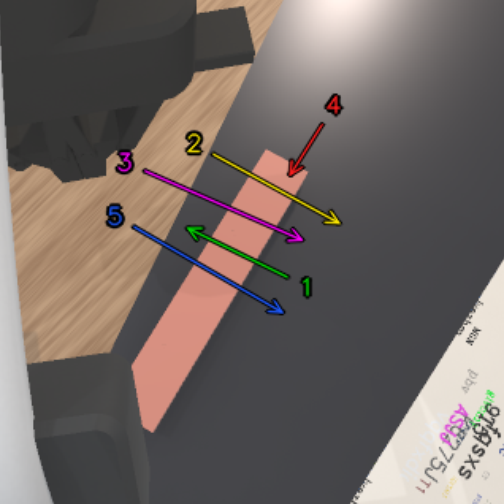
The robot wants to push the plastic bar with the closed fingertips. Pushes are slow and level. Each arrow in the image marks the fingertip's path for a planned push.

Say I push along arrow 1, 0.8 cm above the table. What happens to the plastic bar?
It slides, and turns counterclockwise by about 40° (seen from above).
